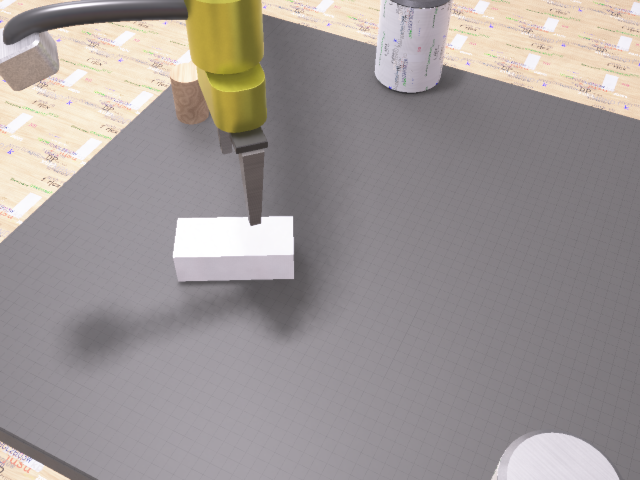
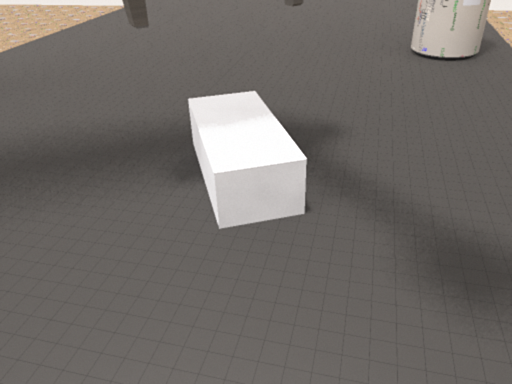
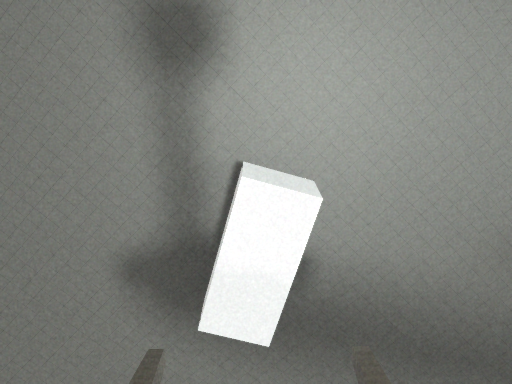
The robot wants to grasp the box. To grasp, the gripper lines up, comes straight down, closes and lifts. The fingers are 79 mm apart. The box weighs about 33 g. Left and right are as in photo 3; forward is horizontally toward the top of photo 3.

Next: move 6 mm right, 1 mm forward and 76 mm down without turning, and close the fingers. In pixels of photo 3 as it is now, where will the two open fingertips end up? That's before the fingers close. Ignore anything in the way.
(201, 262) and (330, 260)

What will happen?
It's held firmly, and lifts cleanly.

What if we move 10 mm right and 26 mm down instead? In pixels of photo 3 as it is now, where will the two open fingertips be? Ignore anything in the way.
(196, 316) and (358, 313)

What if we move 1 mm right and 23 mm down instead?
(177, 320) and (342, 317)

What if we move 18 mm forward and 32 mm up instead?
(139, 381) and (379, 378)
